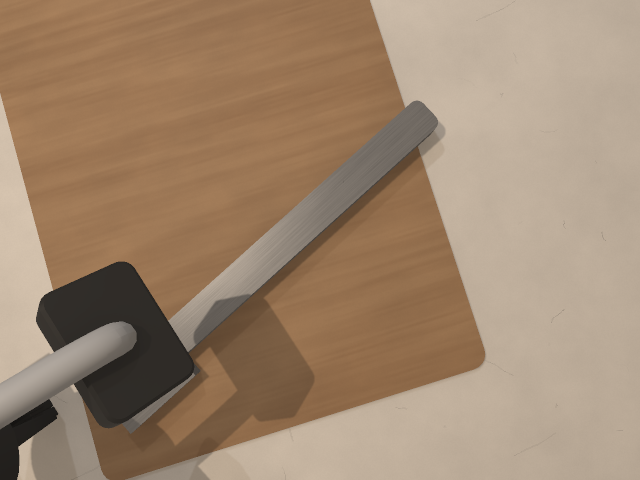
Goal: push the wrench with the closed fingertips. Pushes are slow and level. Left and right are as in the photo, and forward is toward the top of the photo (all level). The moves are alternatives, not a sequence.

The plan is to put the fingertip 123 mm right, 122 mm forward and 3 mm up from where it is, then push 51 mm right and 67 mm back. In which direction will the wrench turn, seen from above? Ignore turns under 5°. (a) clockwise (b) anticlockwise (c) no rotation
a

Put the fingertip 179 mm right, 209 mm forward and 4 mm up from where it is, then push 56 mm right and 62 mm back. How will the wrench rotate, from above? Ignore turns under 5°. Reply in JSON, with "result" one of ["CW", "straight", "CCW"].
{"result": "CW"}

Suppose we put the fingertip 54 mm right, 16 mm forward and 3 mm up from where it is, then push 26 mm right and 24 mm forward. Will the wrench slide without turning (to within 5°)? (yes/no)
yes

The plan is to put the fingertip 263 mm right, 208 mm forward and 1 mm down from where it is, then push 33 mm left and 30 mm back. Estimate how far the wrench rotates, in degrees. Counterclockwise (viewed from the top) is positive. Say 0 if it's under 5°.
0

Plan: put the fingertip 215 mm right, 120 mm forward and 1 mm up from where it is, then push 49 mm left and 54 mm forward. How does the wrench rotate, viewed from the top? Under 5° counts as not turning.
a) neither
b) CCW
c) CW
b

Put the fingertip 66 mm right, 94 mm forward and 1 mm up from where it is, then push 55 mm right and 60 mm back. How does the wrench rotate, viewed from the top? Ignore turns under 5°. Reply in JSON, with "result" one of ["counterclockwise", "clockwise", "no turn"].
{"result": "counterclockwise"}

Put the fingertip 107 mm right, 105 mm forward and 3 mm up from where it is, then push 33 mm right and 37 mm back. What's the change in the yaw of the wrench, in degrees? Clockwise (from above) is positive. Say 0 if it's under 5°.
-16

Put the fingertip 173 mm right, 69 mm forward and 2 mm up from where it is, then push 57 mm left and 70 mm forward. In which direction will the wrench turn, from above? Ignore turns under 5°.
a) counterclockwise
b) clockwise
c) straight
a

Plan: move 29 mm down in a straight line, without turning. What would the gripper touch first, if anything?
The table
